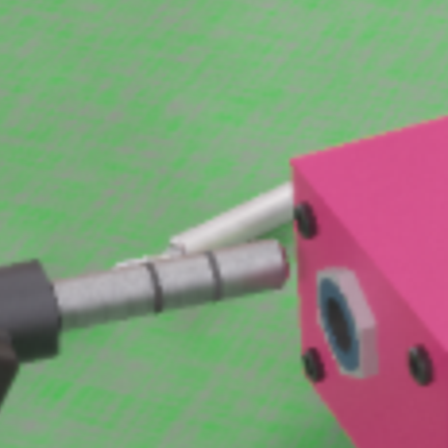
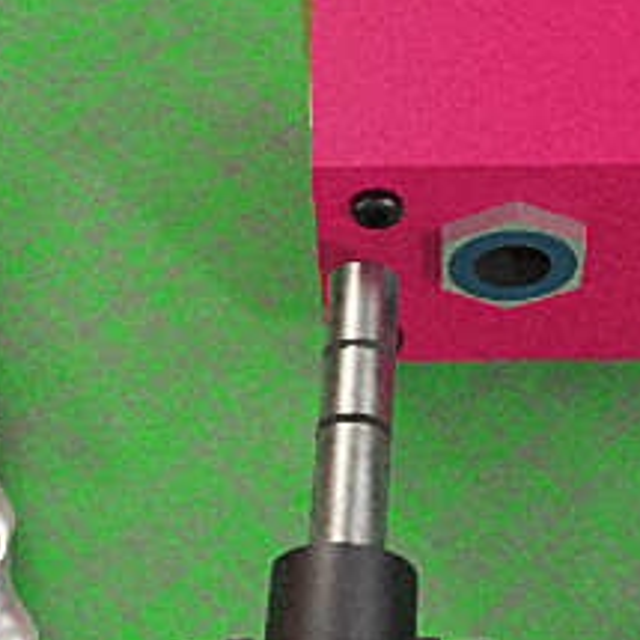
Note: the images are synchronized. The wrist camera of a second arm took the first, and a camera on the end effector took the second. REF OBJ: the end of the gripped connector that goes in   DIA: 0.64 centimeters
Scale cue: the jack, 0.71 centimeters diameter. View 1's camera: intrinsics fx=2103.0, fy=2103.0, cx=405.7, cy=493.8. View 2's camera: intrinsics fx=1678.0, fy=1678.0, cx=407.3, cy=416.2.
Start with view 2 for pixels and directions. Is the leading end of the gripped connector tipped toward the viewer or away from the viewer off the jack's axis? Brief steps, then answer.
Leading end at (364, 274)
30 mm back along its center line: (344, 576)
If it were straight, that would be at (364, 587)
The difference has a component of 10.5 px toward the viewer
At about 4.73 px/mm, that's 10.5 / 4.73 = 2.2 mm
Its back end leans asin(2.2 / 30) = 4° that way, so its leading end points away from the viewer
Answer: away

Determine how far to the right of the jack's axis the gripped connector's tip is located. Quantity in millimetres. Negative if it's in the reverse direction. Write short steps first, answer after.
Leading end at (364, 274), jack at (512, 266)
Gap along the axis ≈ 1.4 mm
Pushed straight in, it lands at (364, 261)
Its miss has a component of 147.5 px to the left
Scale that way ≈ 11.1 px/mm
Offset = 147.5 / 11.1 = 13.3 mm
Answer: -13.3

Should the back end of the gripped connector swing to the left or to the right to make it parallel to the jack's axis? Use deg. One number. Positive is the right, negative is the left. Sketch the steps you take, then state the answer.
Leading end at (364, 274)
30 mm back along its center line: (344, 576)
If it were straight, that would be at (364, 587)
The difference has a component of 18.0 px to the left
At about 12.4 px/mm, that's 18.0 / 12.4 = 1.5 mm
Its back end leans asin(1.5 / 30) = 3° that way, so its leading end points to the right
Answer: 3
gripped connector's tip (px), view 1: (283, 262)
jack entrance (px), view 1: (338, 325)
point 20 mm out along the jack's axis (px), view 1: (182, 372)
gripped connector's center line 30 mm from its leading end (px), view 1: (46, 308)
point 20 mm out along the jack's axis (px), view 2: (521, 465)
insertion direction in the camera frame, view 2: [-0.01, -0.89, 0.46]
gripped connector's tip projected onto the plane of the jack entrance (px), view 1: (293, 259)
